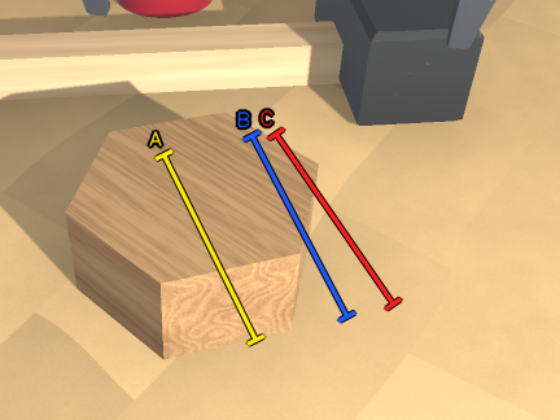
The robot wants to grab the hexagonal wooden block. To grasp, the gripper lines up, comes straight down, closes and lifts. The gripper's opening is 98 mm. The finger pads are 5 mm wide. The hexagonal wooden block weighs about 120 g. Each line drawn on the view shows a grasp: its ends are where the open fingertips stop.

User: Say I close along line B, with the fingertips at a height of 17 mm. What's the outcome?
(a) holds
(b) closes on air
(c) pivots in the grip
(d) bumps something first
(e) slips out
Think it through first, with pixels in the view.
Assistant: Open fingertips: (252, 135) and (347, 316)
Way in: clear.
The fingers overlap it by 20 mm from their tips.
They meet a corner or a slope.
That's too steep for friction to hold.
Answer: e
